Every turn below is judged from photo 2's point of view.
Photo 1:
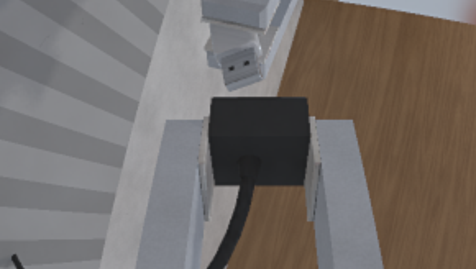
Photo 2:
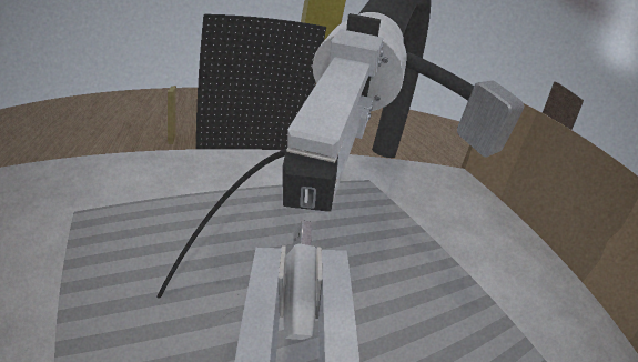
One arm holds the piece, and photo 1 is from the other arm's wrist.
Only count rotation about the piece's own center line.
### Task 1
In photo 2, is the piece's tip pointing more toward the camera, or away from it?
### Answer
Away

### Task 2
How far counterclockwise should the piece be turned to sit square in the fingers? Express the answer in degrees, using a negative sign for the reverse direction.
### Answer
19

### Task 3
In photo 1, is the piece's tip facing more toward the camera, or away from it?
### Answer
Toward
